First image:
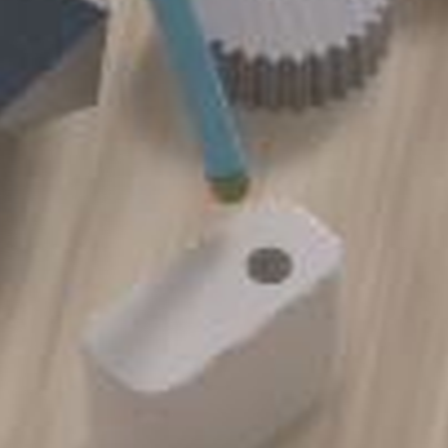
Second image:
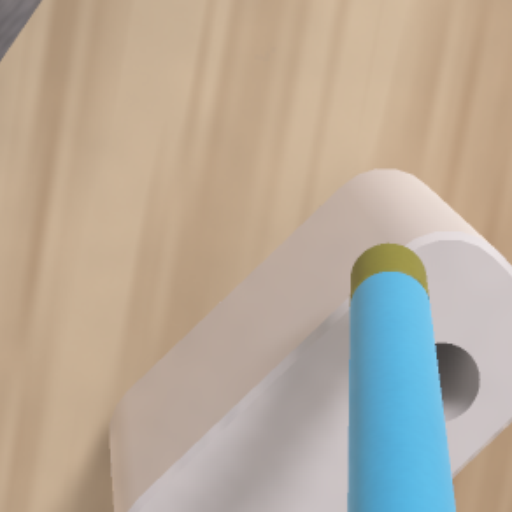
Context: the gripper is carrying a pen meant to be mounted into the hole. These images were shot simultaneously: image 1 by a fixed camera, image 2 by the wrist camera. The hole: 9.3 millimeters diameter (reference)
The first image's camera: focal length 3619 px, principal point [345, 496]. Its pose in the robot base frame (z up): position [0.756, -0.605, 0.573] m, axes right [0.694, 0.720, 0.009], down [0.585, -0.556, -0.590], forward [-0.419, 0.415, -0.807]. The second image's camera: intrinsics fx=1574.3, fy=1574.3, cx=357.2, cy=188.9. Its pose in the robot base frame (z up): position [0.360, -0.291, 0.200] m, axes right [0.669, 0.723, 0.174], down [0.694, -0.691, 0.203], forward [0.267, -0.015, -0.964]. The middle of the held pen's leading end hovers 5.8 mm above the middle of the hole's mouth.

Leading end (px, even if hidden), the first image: [232, 190]
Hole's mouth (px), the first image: [269, 265]
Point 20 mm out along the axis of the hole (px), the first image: [268, 197]
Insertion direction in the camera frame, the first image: [-0.01, 0.59, 0.81]
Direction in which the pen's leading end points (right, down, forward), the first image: [0.16, 0.51, 0.84]
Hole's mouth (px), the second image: [439, 383]
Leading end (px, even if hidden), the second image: [388, 276]
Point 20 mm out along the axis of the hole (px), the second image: [484, 448]
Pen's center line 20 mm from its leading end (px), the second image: [392, 348]
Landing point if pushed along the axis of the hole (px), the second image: [378, 262]
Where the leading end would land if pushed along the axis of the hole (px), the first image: [232, 209]
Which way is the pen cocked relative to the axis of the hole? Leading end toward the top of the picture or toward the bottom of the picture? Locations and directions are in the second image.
Up
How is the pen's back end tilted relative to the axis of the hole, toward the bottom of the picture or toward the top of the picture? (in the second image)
Down
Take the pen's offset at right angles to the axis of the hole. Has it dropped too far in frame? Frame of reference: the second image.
No
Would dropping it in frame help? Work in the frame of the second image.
Yes
